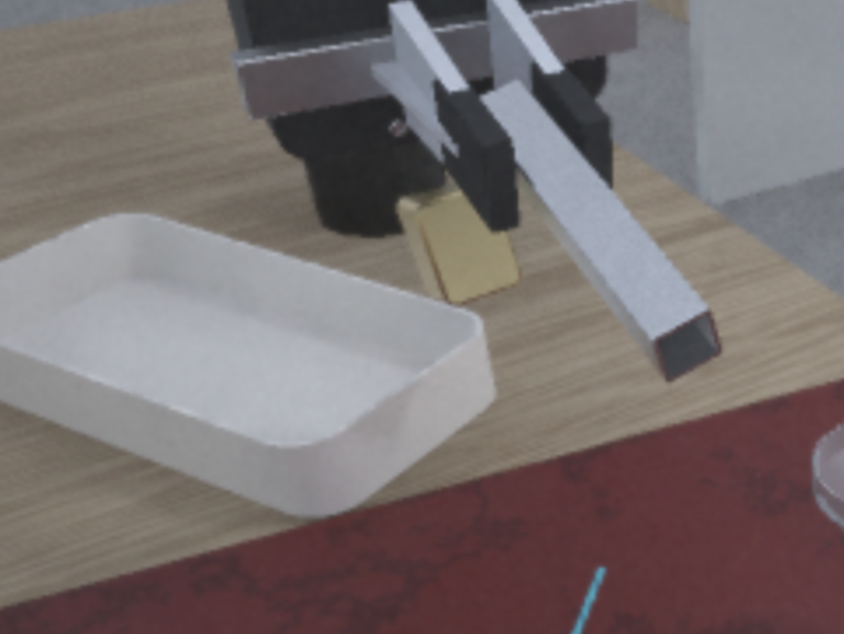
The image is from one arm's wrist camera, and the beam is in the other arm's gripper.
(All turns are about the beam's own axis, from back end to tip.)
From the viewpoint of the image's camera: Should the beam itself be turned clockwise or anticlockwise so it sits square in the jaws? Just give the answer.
clockwise

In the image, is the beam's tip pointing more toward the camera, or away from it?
toward

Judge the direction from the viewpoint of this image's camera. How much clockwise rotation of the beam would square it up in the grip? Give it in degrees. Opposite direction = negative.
16

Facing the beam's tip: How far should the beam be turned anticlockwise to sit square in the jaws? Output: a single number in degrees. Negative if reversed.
-16
